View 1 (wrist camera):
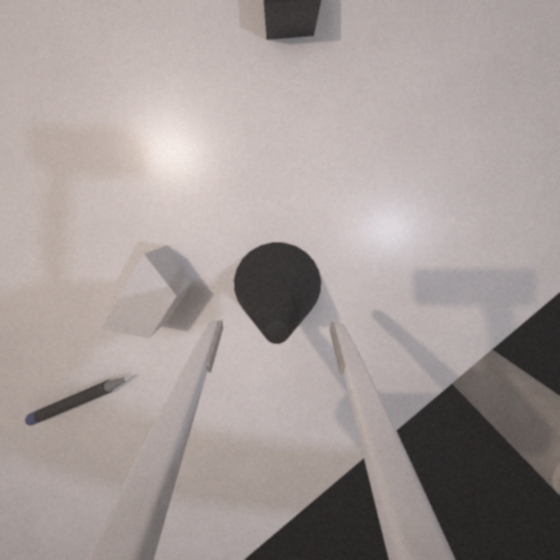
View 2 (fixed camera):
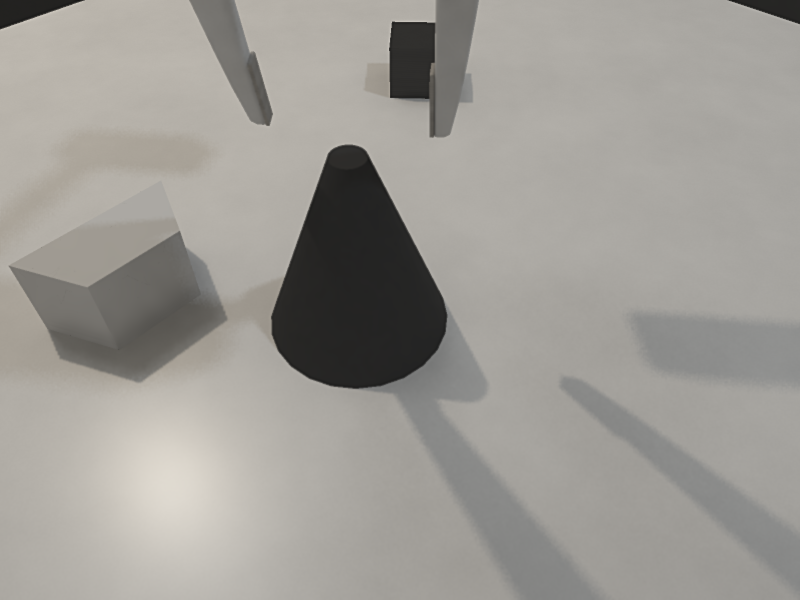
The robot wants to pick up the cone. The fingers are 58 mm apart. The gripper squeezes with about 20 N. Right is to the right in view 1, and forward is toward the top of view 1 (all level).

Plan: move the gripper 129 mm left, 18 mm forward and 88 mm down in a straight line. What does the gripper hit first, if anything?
The cone
